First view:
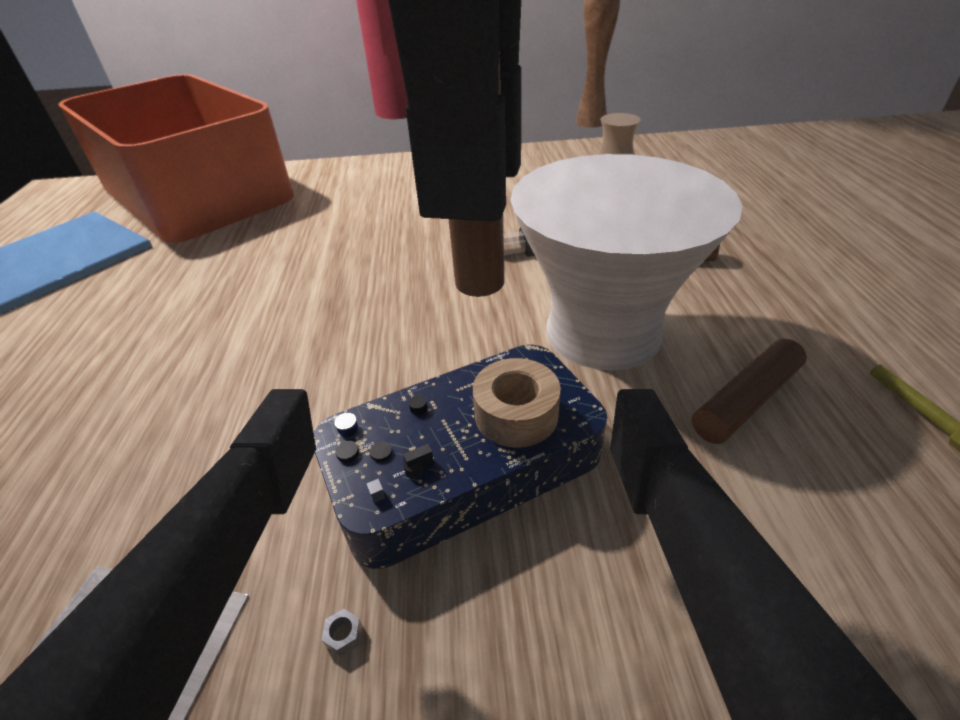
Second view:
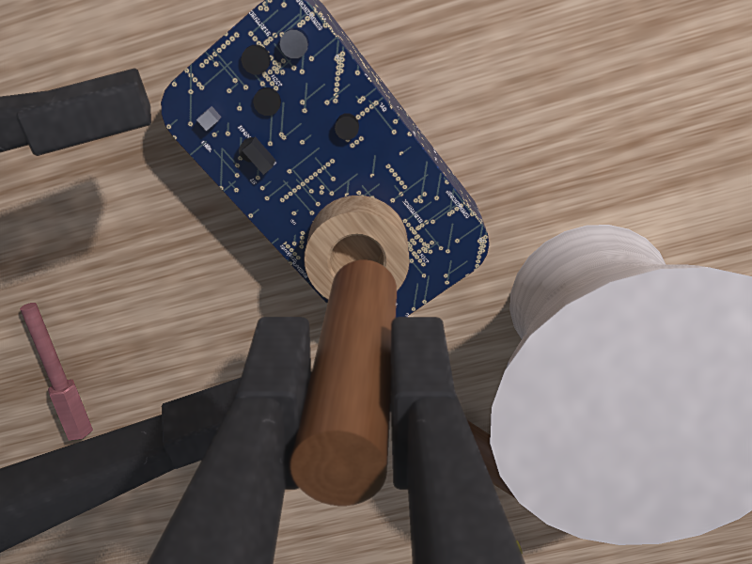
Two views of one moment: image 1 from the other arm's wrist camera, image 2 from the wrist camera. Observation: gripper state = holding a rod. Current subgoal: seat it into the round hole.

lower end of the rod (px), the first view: (479, 281)
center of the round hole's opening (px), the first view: (516, 387)
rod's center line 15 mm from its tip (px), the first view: (476, 236)
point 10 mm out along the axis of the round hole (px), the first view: (516, 365)
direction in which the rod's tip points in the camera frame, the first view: [0.05, 0.71, 0.70]
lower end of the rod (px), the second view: (364, 289)
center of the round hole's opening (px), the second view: (356, 261)
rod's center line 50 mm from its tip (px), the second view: (344, 432)
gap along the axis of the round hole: 38.9 mm
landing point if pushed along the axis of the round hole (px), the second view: (366, 224)
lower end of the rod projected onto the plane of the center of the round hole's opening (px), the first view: (485, 378)
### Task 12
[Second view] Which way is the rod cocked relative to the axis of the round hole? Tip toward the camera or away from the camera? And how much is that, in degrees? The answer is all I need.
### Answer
0°
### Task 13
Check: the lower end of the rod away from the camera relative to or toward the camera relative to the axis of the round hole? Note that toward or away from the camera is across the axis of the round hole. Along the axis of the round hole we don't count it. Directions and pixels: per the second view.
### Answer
toward
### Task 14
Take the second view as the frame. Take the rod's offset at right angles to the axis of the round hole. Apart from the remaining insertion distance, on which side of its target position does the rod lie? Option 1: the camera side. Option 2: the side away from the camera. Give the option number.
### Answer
1
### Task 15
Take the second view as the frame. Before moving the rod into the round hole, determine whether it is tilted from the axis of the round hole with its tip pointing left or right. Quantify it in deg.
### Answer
right, 3°
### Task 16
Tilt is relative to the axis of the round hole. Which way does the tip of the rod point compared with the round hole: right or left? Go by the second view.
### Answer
Right
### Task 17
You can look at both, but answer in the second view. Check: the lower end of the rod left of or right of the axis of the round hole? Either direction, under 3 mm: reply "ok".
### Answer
ok
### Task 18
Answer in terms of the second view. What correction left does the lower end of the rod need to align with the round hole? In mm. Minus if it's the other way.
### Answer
2.1
